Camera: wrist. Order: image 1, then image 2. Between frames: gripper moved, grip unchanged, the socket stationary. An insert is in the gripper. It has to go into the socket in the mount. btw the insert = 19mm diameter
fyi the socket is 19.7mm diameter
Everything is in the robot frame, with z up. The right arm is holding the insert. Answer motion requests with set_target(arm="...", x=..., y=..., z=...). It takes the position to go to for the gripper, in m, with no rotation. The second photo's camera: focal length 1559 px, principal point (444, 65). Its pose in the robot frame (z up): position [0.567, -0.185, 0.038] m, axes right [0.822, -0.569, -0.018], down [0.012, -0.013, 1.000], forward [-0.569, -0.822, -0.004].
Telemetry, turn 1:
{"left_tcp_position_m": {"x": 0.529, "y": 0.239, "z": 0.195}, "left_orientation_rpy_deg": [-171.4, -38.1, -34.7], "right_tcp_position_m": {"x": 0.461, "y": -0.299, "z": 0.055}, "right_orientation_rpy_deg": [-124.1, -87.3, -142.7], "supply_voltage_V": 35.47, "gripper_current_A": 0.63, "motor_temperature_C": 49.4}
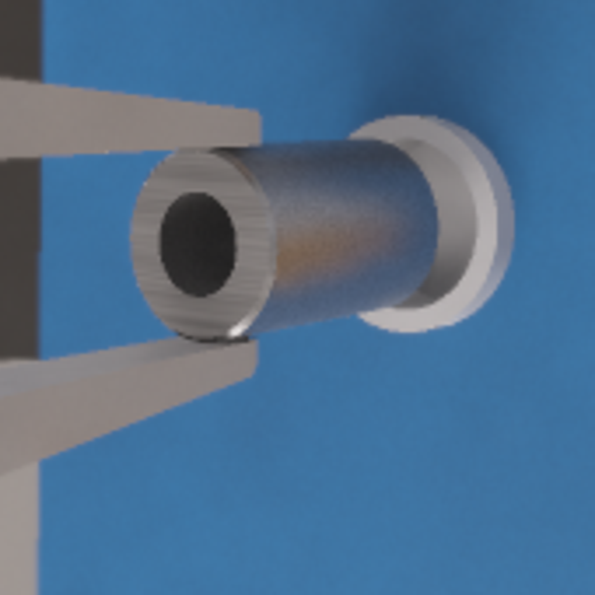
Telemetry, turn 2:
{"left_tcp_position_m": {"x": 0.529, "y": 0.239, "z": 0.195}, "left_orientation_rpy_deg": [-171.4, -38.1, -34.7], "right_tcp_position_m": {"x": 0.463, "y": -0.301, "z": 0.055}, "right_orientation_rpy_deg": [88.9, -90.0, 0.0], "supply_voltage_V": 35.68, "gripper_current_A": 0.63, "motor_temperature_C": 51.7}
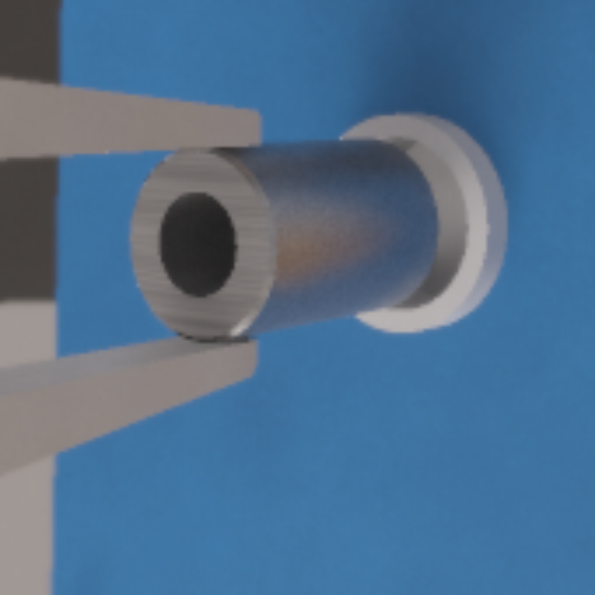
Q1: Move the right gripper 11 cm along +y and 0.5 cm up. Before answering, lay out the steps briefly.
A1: Now at {"x": 0.463, "y": -0.301, "z": 0.055}
Move by {"x": 0.000, "y": 0.110, "z": 0.005}
x: 0.463 + 0.000 = 0.463
y: -0.301 + 0.110 = -0.191
z: 0.055 + 0.005 = 0.060
Answer: set_target(arm="right", x=0.463, y=-0.191, z=0.060)

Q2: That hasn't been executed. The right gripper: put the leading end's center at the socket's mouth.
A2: set_target(arm="right", x=0.463, y=-0.306, z=0.055)
